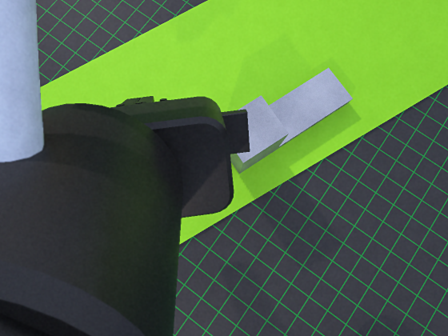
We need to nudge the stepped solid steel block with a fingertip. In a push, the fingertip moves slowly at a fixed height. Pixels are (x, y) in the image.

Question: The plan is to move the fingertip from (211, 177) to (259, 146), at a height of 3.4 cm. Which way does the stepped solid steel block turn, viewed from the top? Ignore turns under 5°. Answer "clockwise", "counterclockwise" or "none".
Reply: counterclockwise
